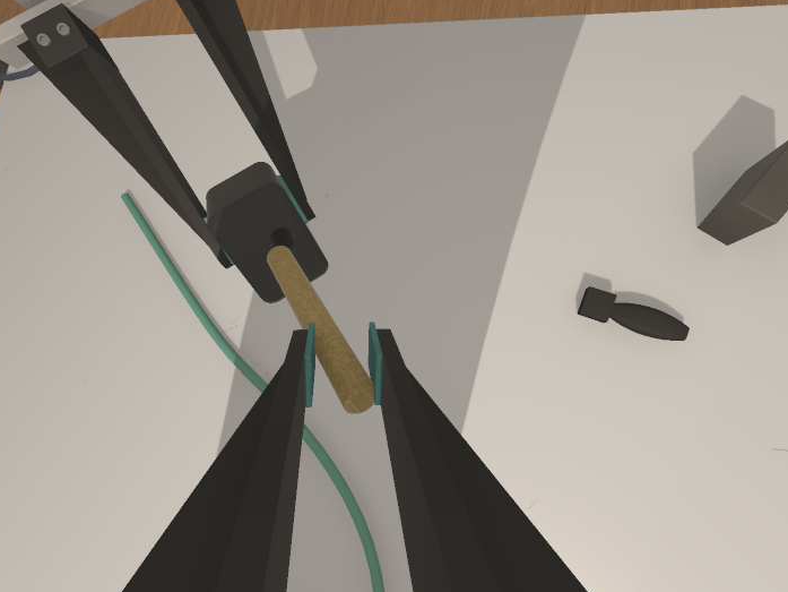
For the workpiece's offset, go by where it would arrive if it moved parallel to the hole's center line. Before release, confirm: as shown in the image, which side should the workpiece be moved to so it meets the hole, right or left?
Right
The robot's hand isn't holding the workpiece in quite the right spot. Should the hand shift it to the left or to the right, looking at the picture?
It should shift it to the right.
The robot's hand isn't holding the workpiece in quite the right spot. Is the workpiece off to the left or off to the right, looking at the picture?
It's off to the left.
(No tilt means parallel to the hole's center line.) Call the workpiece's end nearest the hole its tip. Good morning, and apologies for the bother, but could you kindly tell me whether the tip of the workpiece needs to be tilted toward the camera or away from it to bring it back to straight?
Away
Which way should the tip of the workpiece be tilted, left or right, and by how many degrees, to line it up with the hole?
Right, 5 degrees
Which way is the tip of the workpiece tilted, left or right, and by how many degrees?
Left, 5 degrees
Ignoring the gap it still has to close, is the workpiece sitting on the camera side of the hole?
Yes
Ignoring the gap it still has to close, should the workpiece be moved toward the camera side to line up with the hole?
No
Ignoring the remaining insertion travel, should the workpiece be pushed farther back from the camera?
Yes.
